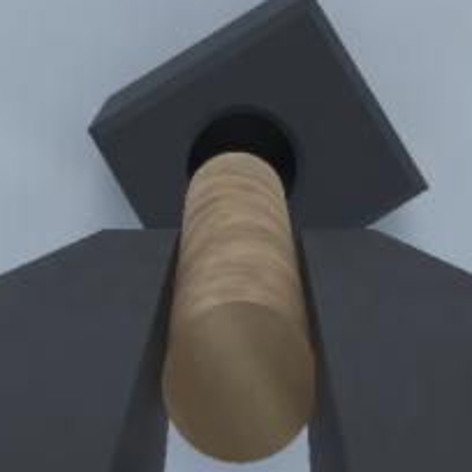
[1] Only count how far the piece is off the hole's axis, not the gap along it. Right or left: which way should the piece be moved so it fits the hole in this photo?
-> right
